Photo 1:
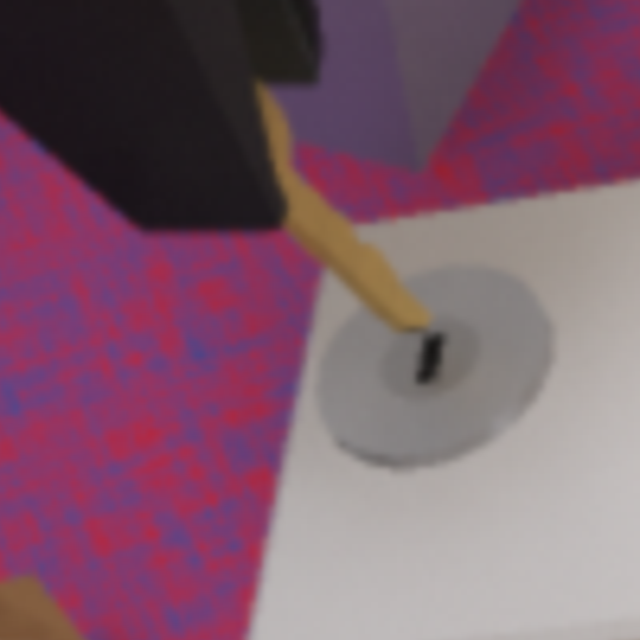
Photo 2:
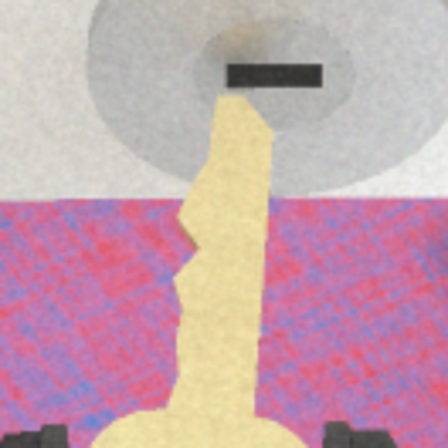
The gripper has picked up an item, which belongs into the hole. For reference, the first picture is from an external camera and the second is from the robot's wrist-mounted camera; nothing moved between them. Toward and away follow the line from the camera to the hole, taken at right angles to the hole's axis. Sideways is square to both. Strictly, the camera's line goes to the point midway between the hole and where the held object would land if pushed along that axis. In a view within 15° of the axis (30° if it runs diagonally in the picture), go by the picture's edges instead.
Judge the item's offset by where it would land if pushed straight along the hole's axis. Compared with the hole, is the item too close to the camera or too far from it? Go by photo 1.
Too far
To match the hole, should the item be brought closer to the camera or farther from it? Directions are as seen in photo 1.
Closer
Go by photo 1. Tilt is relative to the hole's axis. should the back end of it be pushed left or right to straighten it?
right
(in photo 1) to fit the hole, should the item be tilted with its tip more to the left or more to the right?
left
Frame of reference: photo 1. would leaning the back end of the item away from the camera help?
no
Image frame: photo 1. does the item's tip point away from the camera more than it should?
no
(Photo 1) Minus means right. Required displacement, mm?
1.4 mm
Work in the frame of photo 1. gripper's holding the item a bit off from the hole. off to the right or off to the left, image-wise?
to the right
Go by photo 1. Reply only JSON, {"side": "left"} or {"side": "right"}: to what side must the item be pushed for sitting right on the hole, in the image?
{"side": "left"}
